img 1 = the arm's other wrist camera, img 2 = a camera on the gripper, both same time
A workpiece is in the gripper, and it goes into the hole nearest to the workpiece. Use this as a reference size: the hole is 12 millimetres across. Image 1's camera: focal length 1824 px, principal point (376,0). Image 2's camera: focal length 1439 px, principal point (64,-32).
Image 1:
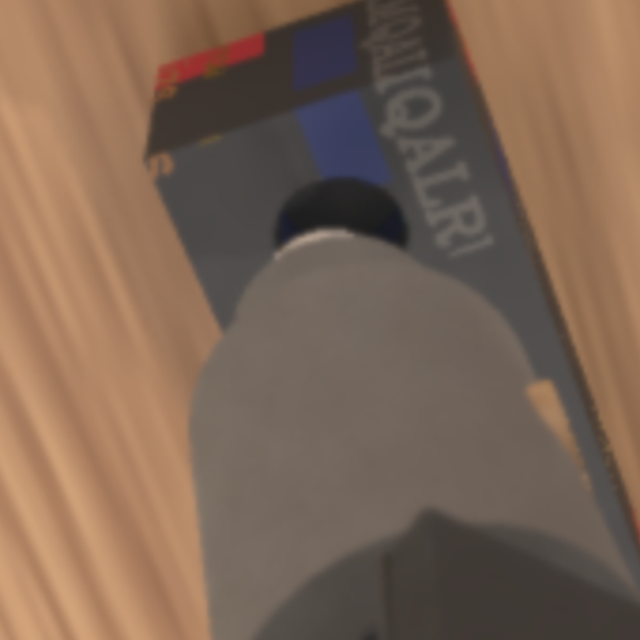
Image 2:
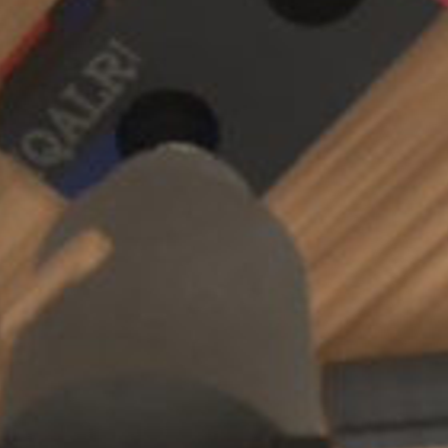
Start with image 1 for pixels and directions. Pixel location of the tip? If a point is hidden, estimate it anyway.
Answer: (323,279)

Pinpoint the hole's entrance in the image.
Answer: (341,236)

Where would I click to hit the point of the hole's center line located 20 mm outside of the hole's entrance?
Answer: (346,362)

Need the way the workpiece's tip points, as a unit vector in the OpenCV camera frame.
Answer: [-0.15, -0.30, 0.94]

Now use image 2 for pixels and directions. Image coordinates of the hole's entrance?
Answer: (167,137)

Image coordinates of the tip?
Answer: (179,182)

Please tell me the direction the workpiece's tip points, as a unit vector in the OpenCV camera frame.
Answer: [0.12, -0.30, 0.95]

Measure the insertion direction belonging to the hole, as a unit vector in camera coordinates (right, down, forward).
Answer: [-0.02, -0.36, 0.93]

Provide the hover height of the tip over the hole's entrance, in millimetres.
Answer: 7.7 mm

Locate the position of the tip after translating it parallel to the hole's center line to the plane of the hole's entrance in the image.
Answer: (172,149)

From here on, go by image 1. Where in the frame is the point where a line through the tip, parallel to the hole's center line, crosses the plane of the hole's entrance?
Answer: (321,234)

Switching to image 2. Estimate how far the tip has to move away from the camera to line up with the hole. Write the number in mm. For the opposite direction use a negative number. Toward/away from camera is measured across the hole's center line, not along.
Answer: -1.7

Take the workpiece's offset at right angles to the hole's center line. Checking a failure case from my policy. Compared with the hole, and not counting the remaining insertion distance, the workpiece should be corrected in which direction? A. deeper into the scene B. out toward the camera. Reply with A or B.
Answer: B

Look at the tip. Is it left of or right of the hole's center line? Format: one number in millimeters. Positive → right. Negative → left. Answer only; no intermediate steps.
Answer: 0.3

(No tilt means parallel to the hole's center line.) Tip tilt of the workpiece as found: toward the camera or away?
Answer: As found, the tip is tilted 4° away from the camera.

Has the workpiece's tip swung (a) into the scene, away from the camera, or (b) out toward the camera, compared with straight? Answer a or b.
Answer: a
